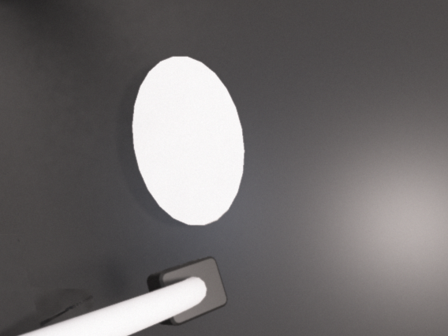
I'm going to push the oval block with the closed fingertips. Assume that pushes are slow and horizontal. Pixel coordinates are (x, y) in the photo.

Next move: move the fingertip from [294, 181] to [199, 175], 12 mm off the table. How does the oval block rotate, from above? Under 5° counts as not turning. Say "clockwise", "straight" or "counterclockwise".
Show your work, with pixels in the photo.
In the photo, it goes mostly left.
The center of mass is at [189, 141].
The push's line passes below the center of mass.
Pushing left, below the center of mass, turns it clockwise.
Answer: clockwise
